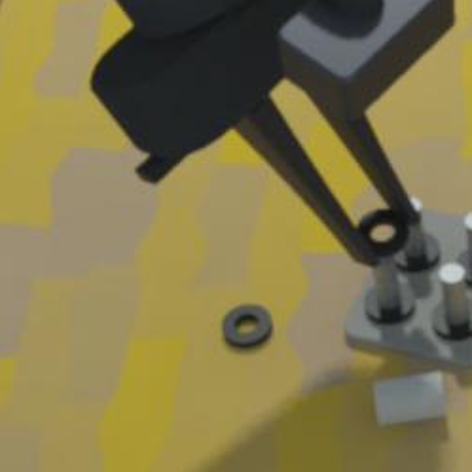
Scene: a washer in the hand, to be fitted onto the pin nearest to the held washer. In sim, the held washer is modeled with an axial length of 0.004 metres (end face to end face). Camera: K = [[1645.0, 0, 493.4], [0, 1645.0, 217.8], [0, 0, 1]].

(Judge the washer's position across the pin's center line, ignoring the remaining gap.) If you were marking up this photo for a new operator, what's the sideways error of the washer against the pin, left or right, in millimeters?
Right, 1.8 mm
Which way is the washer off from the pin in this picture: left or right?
right
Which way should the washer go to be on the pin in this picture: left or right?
left
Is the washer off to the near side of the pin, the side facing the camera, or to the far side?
far
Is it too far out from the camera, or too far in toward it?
Too far out from the camera, 1.6 mm.
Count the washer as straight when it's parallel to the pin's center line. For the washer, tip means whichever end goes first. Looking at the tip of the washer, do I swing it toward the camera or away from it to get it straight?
Toward
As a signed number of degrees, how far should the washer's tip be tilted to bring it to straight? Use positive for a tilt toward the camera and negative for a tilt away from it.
+9°
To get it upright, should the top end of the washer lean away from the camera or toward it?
away
